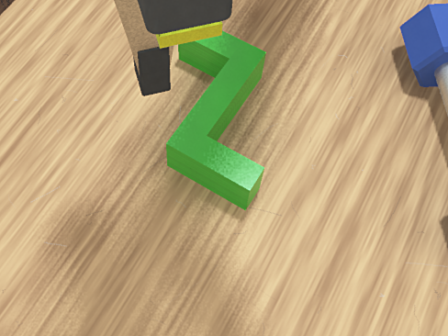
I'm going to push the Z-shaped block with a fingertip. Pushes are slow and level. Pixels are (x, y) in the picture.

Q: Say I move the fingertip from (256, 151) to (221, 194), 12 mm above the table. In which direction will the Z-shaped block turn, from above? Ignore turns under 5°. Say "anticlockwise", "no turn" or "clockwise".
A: clockwise
